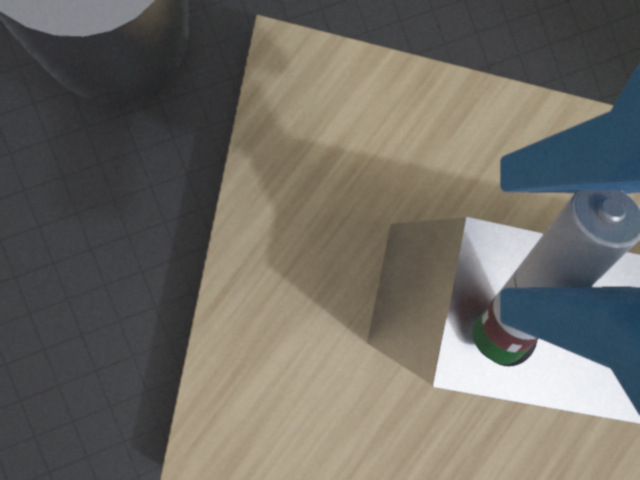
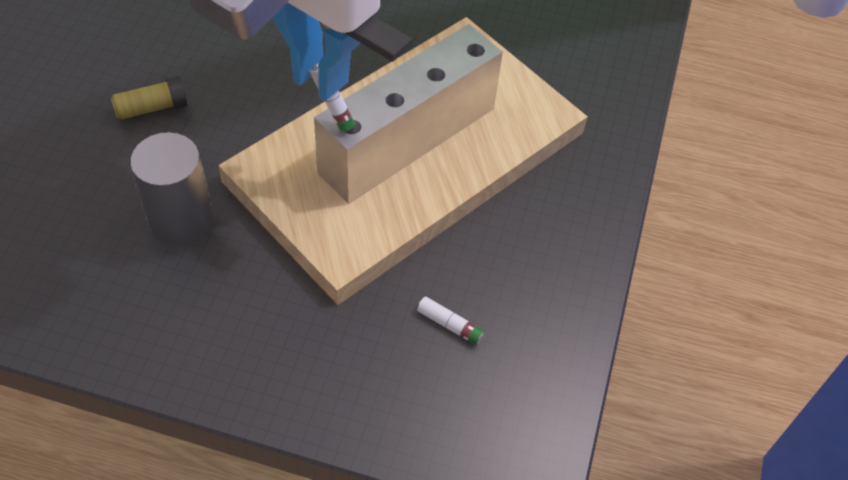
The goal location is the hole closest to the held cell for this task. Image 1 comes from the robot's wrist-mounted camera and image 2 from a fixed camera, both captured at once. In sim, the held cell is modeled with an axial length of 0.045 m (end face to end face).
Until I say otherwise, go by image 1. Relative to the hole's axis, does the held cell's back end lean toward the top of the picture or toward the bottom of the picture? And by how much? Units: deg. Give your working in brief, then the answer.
Tip at [498, 338]
30 mm back along its center line: [565, 262]
If it were straight, that would be at [581, 366]
The difference has a component of 95.4 px toward the top of the picture
At about 6.63 px/mm, that's 95.4 / 6.63 = 14.4 mm
Its back end leans asin(14.4 / 30) = 29° that way, so its tip points toward the bottom of the picture
Final answer: 29° up

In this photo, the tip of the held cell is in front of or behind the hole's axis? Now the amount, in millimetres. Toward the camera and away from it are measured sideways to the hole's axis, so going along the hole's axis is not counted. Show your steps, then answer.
Image 1: tip at [498, 338], hole at [509, 336]
Image 2: tip at [347, 126], hole at [351, 126]
Let g be the gap along the axis, d the offset away from image 1's camera, and s the offset downward in image 1
s ≈ 1.1 mm
In image 1 it looks -1.8 mm out along the axis: 0.43 g + 0.9 d - 0.01 s = -1.8
In image 2 it looks 0.2 mm out along the axis: 0.65 g + 0.4 d - 0.65 s = 0.2
Solving: g = 3.7 mm, d = -3.8 mm
Final answer: 3.8 mm in front

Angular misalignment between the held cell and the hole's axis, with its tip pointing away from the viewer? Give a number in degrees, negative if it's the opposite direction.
+11
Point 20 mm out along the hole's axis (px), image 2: [351, 105]
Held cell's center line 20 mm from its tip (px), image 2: [333, 99]
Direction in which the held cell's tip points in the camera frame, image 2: [0.37, 0.74, 0.56]
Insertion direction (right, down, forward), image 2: [-0.05, 0.56, 0.83]
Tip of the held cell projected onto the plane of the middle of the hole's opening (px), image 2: [347, 130]
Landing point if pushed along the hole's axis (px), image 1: [490, 335]

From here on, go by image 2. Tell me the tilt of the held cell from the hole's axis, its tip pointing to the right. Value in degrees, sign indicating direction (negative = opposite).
+23

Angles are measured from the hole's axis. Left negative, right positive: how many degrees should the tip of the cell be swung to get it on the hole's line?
-23°
